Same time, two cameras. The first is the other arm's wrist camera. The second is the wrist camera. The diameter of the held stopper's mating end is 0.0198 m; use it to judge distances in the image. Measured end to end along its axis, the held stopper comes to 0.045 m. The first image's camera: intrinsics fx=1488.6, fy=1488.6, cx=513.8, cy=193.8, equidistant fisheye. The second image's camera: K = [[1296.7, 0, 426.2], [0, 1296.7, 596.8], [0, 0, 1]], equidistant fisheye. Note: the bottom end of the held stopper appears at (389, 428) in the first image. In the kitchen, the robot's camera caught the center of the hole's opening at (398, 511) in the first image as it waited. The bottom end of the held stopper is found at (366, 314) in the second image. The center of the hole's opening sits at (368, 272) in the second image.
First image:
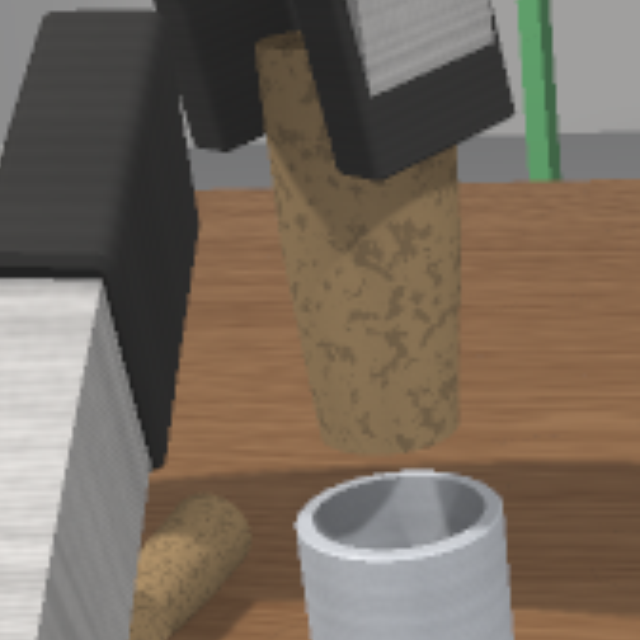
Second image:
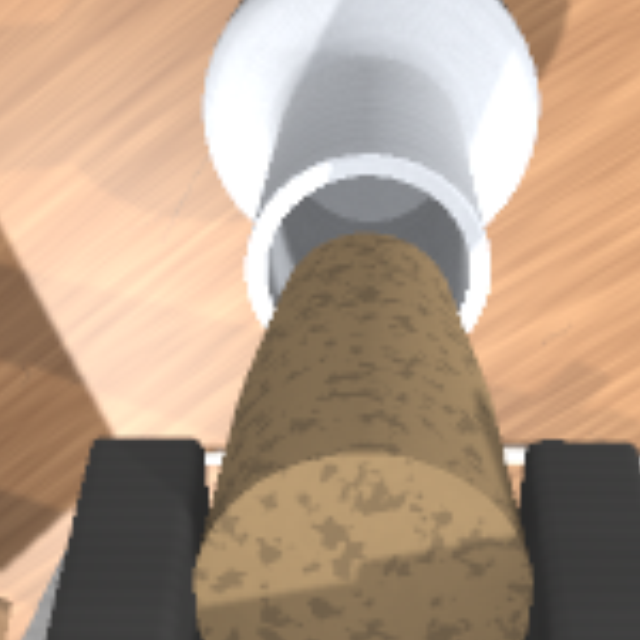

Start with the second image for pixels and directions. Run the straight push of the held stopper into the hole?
Yes. It's lined up and straight, so slide it straight in.
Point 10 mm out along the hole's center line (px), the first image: (390, 432)
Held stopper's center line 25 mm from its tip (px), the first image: (368, 215)
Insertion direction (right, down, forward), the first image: [0.07, 0.97, 0.22]
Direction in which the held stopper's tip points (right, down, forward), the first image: [0.07, 0.97, 0.22]
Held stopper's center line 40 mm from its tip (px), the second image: (363, 557)
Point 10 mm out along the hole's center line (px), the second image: (367, 312)
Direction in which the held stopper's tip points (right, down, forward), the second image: [-0.04, -0.58, 0.81]
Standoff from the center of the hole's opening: 10.5 mm
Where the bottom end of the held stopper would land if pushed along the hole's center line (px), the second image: (367, 272)
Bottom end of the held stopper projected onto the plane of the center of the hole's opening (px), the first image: (398, 510)
